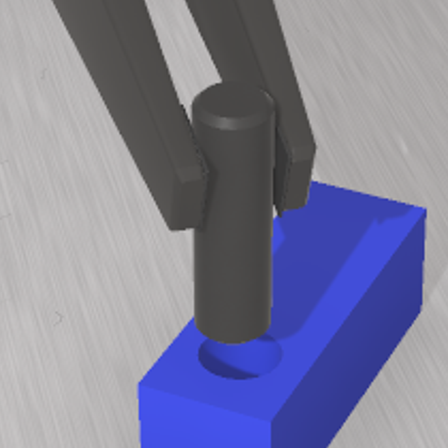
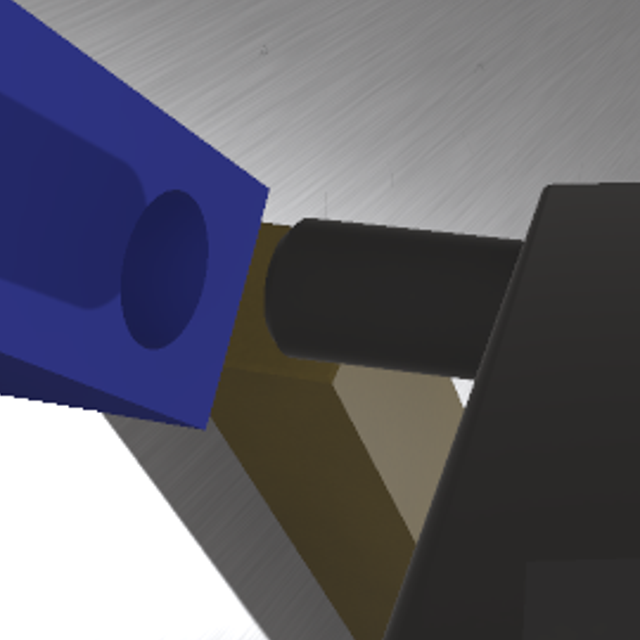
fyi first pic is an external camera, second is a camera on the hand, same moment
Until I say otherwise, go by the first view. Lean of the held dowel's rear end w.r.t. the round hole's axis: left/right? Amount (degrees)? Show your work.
Tip at [232, 324]
30 mm back along its center line: [232, 185]
If it were straight, that would be at [230, 180]
The difference has a component of 2.2 px right
At about 5.98 px/mm, that's 2.2 / 5.98 = 0.4 mm
Its rear end leans asin(0.4 / 30) = 1° that way, so its tip points left
So: 1° right
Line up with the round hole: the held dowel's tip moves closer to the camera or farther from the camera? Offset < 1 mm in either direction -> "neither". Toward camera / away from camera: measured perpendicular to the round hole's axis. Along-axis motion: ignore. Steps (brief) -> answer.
The first view: tip at [232, 324], round hole at [240, 353]
The second view: tip at [288, 285], round hole at [166, 269]
Let g be the gap along the axis, d the offset away from the first view's camera, and s the offset to the right in the first view
s ≈ -1.3 mm
In the first view it looks 5.1 mm out along the axis: 0.8 g + 0.6 d = 5.1
In the second view it looks 11.5 mm out along the axis: 0.86 g - 0.49 d - 0.13 s = 11.5
Solving: g = 10.2 mm, d = -5.2 mm
So: Farther
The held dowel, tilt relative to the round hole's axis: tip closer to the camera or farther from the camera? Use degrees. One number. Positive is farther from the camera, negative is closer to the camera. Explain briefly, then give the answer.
Tip at [232, 324]
30 mm back along its center line: [232, 185]
If it were straight, that would be at [230, 180]
The difference has a component of 4.9 px closer to the camera
At about 3.23 px/mm, that's 4.9 / 3.23 = 1.5 mm
Its rear end leans asin(1.5 / 30) = 3° that way, so its tip points farther from the camera
So: 3
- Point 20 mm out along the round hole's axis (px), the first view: [239, 262]
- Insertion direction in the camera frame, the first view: [0.01, 0.79, 0.61]
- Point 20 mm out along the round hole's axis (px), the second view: [358, 296]
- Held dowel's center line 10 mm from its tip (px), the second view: [386, 297]
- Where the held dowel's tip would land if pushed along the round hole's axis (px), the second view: [194, 272]
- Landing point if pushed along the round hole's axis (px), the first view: [233, 371]
